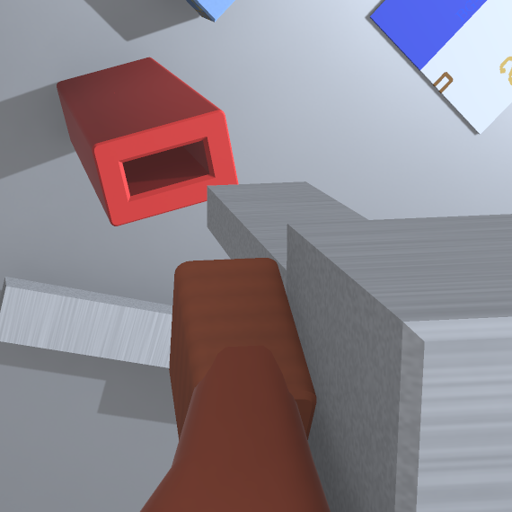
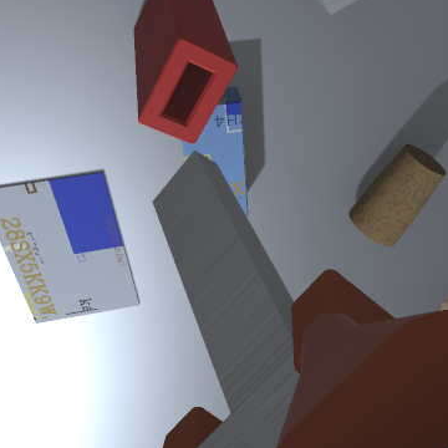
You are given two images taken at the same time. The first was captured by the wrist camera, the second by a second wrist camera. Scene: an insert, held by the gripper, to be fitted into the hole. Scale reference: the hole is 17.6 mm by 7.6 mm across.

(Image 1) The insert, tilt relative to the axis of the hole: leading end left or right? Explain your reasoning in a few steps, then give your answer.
Leading end at [256, 204]
50 mm back along its center line: [341, 279]
If it were straight, that would be at [379, 325]
The difference has a component of 41.3 px left
At about 7.75 px/mm, that's 41.3 / 7.75 = 5.3 mm
Its tail end leans asin(5.3 / 50) = 6° that way, so its leading end points right
Final answer: right
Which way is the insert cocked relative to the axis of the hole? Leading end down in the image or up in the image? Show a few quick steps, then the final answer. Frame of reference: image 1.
Leading end at [256, 204]
50 mm back along its center line: [341, 279]
If it were straight, that would be at [379, 325]
The difference has a component of 46.2 px up in the image
At about 7.5 px/mm, that's 46.2 / 7.5 = 6.2 mm
Its tail end leans asin(6.2 / 50) = 7° that way, so its leading end points down in the image
Final answer: down
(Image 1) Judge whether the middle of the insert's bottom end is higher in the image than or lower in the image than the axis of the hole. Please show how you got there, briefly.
Leading end at [256, 204], hole at [167, 169]
Gap along the axis ≈ 33.4 mm
Pushed straight in, it lands at [207, 156]
Its miss has a component of 11.1 px up in the image
Scale that way ≈ 4.6 px/mm
Offset = 11.1 / 4.6 = 2.4 mm
Final answer: higher
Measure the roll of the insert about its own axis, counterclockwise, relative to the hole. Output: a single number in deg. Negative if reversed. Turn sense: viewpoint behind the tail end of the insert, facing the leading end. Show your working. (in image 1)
Across its leading end, its midline runs from [256, 225] to [256, 183]
Matched to the hole, that would run from [260, 224] to [251, 184]
So it's rolled about 12° clockwise
Final answer: -12
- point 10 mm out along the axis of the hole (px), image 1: [178, 182]
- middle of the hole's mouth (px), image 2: [187, 94]
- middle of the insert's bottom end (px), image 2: [184, 182]
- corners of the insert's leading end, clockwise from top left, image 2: [194, 150], [216, 163], [175, 213], [152, 201]
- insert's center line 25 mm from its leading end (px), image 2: [212, 242]
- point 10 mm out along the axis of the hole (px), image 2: [190, 110]
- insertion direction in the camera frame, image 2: [-0.20, -0.60, 0.77]
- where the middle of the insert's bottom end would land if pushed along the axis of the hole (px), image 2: [175, 120]
